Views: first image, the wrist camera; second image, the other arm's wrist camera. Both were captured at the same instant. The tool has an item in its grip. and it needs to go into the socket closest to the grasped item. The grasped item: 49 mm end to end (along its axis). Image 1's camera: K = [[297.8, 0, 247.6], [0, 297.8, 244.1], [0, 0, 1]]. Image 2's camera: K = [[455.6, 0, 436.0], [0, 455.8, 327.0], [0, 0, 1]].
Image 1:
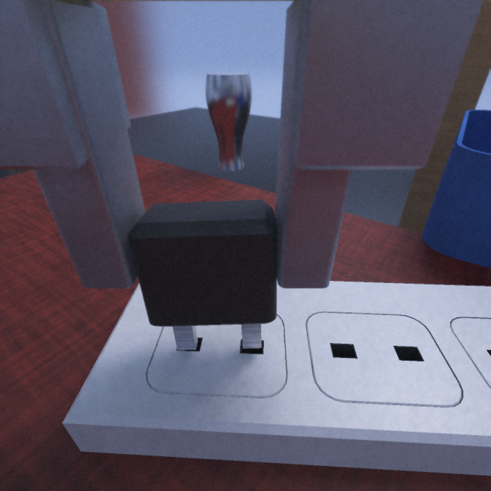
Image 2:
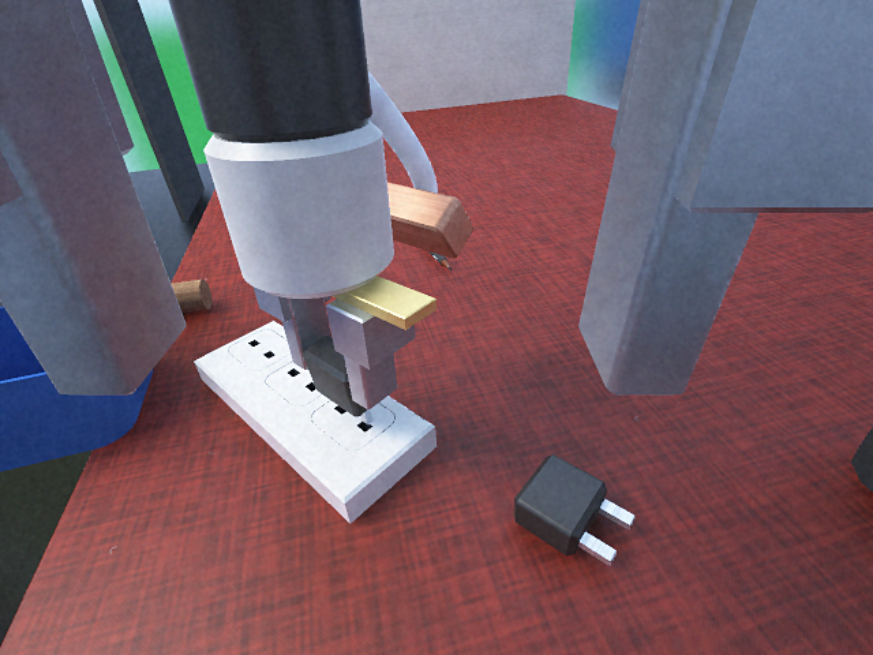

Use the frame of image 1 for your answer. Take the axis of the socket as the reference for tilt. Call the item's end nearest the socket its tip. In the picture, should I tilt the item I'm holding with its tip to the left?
Yes
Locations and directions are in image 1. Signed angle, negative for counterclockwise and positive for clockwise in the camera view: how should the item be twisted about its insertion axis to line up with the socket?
3°
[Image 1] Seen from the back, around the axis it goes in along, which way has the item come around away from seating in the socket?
Counterclockwise
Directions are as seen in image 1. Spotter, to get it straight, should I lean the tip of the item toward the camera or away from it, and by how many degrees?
Away from the camera, 6°
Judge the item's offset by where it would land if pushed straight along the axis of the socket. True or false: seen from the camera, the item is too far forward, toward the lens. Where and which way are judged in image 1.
True
